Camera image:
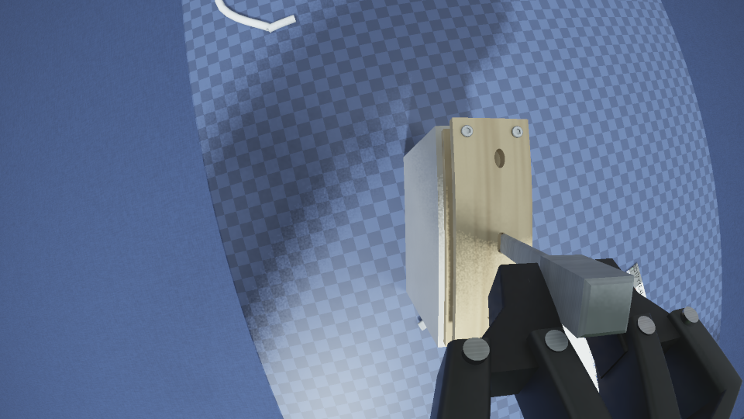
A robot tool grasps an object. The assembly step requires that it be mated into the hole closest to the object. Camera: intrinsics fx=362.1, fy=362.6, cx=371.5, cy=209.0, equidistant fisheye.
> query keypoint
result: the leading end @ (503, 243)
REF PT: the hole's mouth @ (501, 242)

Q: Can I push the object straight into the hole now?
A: No. Tilt the object's tail end 3° up in the image and 4° away from the camera, pivoting on its leading end. Then push it straight in.

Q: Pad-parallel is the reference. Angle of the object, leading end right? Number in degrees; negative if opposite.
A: 7

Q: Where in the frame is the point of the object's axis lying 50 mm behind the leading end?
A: (548, 270)

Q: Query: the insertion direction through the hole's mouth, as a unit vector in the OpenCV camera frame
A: [0.04, -0.02, 1.00]

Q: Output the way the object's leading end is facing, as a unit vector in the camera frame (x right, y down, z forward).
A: [0.12, -0.05, 0.99]

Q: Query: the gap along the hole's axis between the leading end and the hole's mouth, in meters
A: 0.003 m

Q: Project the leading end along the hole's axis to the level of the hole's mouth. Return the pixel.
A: (501, 242)
